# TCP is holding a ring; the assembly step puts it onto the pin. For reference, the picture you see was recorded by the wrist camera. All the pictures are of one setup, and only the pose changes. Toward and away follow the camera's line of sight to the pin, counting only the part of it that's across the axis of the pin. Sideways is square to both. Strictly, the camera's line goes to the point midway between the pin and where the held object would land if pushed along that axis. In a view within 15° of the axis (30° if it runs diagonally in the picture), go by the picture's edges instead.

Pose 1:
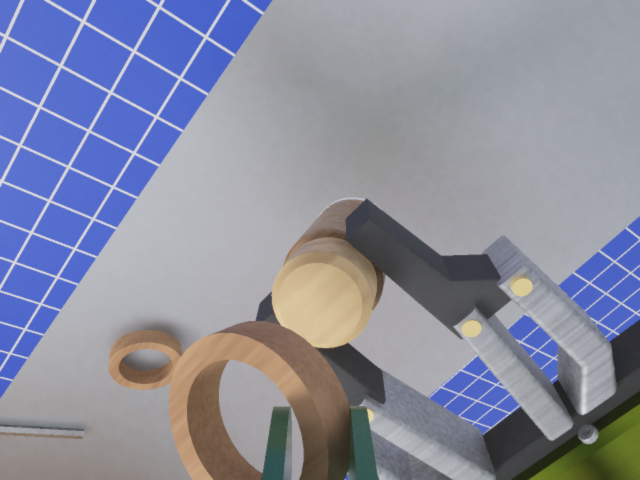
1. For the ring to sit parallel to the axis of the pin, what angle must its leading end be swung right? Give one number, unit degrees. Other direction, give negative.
-22
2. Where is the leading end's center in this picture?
(271, 413)

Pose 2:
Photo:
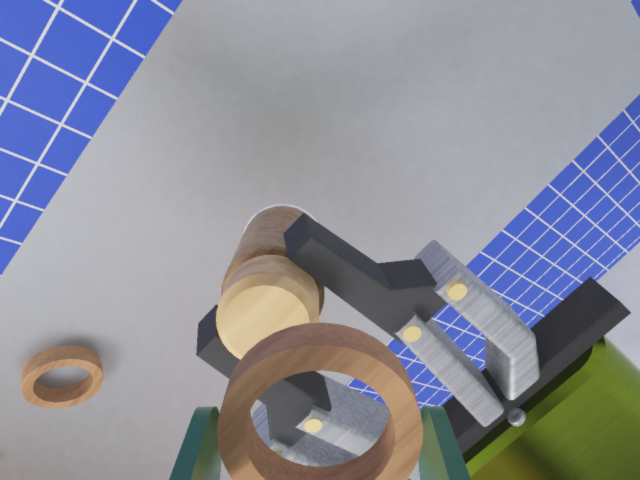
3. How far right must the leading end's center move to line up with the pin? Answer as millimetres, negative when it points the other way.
-12.0
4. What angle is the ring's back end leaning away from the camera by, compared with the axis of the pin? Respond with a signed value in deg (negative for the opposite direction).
0
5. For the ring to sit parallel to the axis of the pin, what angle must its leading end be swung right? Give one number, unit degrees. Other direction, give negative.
0
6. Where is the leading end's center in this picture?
(319, 408)

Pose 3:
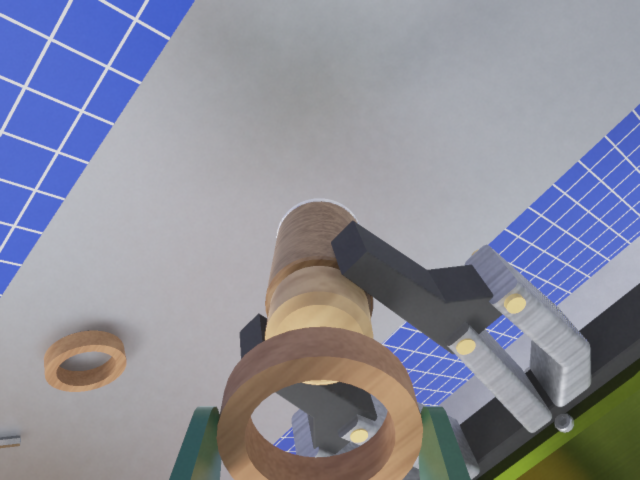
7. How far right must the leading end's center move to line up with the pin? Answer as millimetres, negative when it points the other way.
0.0
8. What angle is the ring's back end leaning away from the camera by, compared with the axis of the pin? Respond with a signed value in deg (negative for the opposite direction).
3
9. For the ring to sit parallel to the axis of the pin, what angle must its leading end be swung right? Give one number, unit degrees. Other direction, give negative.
2
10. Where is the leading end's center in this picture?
(319, 405)

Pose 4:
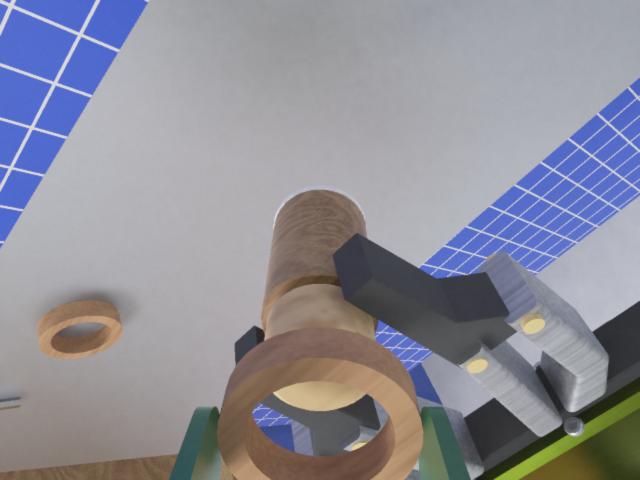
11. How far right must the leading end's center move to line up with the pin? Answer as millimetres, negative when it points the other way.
-0.1
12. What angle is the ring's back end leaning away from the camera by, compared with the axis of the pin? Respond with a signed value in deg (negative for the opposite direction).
-4
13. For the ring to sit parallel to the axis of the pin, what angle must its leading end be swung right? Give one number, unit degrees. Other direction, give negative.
-1
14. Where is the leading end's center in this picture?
(320, 405)

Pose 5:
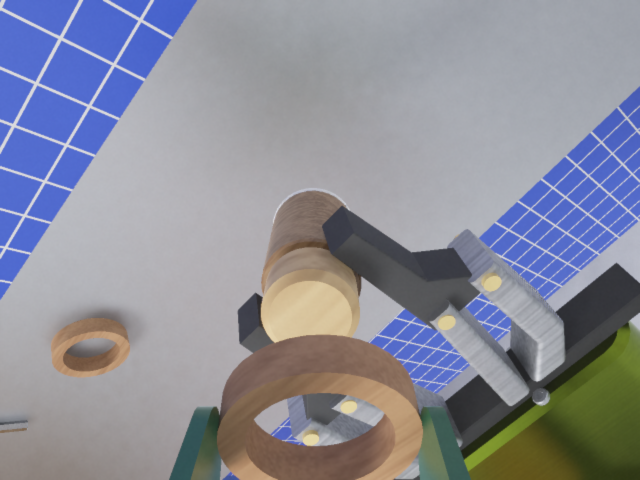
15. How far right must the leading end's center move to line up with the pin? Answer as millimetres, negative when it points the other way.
-2.0
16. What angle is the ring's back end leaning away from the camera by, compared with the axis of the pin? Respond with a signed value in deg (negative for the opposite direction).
13
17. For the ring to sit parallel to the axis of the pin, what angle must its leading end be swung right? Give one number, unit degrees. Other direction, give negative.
2
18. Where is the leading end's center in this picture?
(318, 402)

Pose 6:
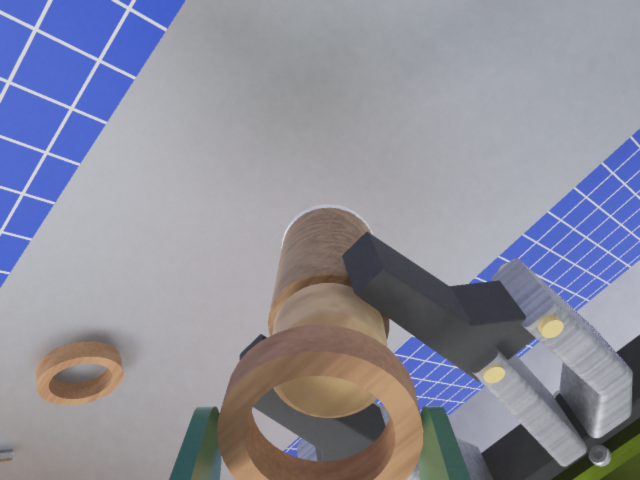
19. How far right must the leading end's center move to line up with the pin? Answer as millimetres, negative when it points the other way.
1.4
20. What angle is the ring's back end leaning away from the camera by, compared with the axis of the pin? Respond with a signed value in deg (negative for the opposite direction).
0
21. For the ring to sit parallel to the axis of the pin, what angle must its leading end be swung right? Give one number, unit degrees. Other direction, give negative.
-1
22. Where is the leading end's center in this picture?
(320, 406)

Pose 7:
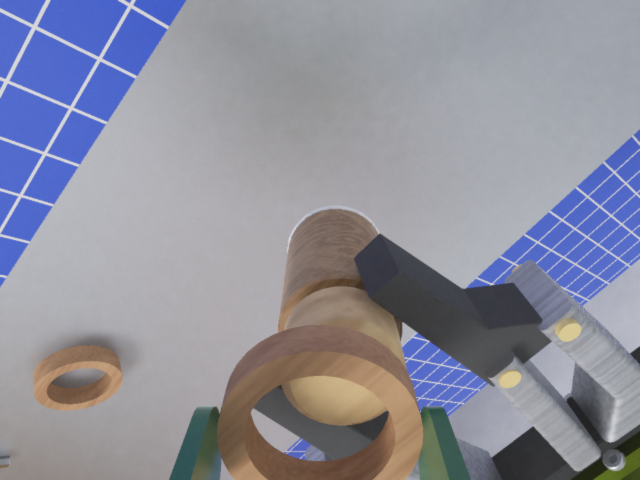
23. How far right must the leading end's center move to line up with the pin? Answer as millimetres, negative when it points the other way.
4.3
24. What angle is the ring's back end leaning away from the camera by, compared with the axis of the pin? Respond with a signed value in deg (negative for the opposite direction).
0
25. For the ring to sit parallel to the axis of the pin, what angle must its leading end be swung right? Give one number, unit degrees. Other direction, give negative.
0
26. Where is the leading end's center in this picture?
(320, 406)
